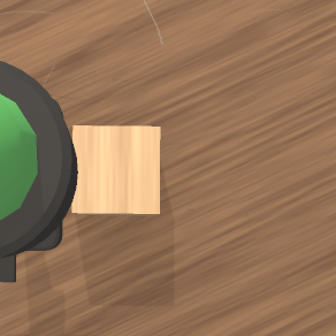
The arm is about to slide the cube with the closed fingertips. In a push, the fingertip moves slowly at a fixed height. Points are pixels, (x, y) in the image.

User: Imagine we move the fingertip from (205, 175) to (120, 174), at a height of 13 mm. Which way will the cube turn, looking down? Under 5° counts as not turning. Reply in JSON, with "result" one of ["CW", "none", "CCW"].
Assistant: {"result": "none"}
